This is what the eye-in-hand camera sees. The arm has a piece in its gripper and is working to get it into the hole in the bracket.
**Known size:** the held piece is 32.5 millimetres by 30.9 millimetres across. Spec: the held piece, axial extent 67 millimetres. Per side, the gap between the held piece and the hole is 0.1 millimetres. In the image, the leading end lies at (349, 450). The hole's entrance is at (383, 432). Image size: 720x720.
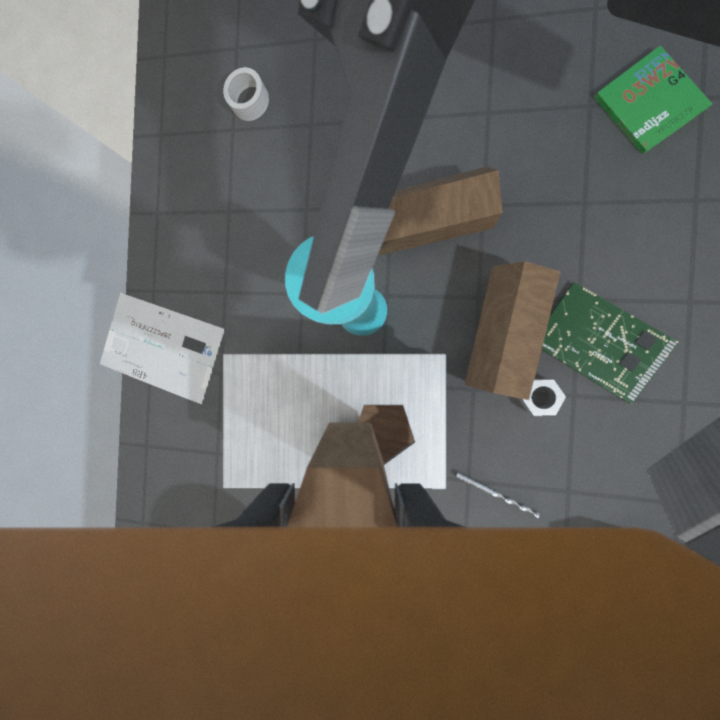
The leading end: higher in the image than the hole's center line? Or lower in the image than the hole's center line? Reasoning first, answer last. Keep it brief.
Leading end at (349, 450), hole at (383, 432)
Gap along the axis ≈ 8.7 mm
Pushed straight in, it lands at (350, 446)
Its miss has a component of 14.2 px toward the bottom of the picture
Scale that way ≈ 1.96 px/mm
Offset = 14.2 / 1.96 = 7.2 mm
Answer: lower
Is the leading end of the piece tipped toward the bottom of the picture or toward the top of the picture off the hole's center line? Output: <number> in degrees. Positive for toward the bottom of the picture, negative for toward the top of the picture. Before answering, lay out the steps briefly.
Leading end at (349, 450)
50 mm back along its center line: (345, 493)
If it were straight, that would be at (344, 493)
The difference has a component of 0.1 px toward the bottom of the picture
At about 3.04 px/mm, that's 0.1 / 3.04 = 0.0 mm
Its tail end leans asin(0.0 / 50) = 0° that way
Answer: 0
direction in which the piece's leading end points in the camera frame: [0.00, 0.00, 1.00]
